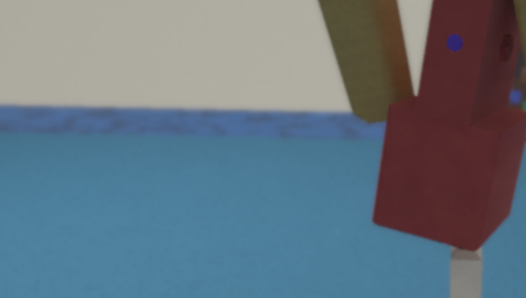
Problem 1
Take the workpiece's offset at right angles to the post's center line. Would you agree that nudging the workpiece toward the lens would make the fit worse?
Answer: Yes
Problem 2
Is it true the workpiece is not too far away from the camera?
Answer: Yes
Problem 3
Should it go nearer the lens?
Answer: No
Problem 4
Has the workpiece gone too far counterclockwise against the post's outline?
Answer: No
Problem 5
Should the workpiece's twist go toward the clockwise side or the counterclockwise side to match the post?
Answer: counterclockwise
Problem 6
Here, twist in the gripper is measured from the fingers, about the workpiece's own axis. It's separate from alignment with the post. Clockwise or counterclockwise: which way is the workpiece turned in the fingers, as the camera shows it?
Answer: counterclockwise
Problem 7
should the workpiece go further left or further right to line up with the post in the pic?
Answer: further right
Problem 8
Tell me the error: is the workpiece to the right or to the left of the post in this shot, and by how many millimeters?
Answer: To the left, 3.0 millimeters
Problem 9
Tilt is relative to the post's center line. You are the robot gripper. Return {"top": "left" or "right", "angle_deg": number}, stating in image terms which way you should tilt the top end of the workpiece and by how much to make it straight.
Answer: {"top": "left", "angle_deg": 9}
